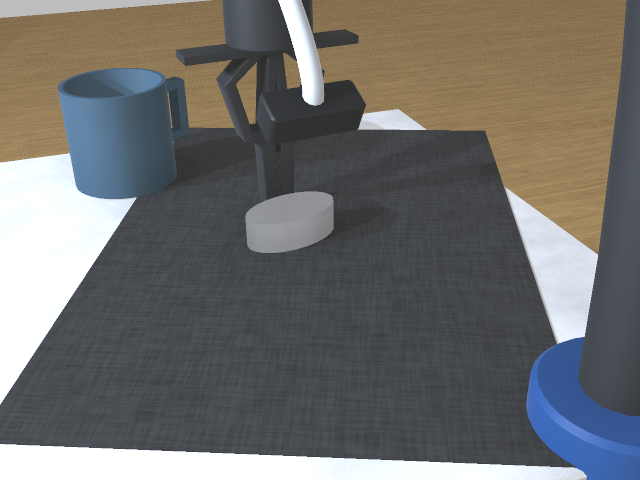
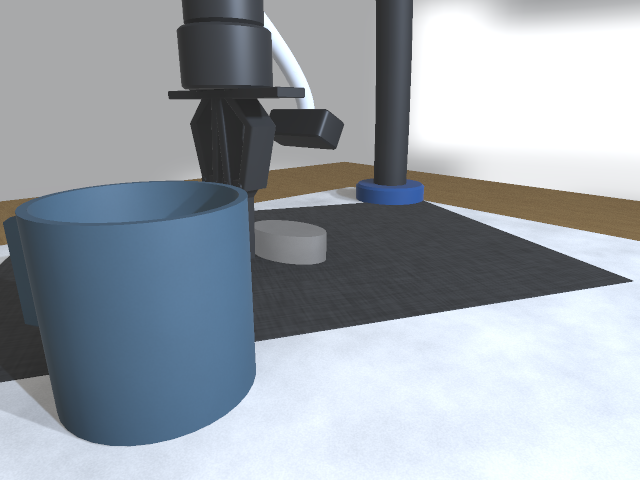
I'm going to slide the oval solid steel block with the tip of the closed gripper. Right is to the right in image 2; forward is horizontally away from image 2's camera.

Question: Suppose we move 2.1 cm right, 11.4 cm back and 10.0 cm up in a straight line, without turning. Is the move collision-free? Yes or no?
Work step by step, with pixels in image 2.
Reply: Path of the gripper's tip: (238, 256) to (227, 133)
Height above the table: 0.7 cm to 10.7 cm
Nothing is in the way.
Answer: Yes
